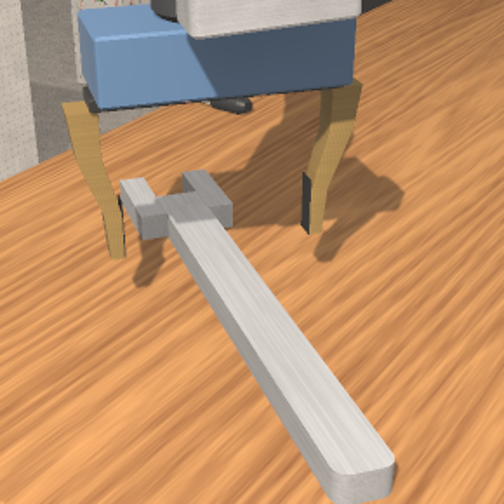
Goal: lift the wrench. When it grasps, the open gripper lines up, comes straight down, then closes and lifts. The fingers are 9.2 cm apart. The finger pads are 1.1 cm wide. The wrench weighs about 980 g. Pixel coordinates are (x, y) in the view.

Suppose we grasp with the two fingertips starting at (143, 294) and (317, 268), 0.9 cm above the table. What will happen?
It's held firmly, and lifts cleanly.
